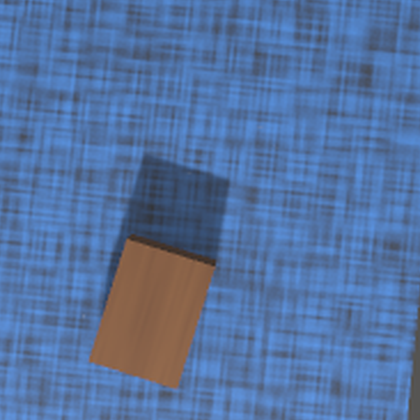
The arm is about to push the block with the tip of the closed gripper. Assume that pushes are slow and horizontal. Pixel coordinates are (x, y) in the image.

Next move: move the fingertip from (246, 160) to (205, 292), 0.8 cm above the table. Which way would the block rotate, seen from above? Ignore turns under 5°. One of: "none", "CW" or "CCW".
CW
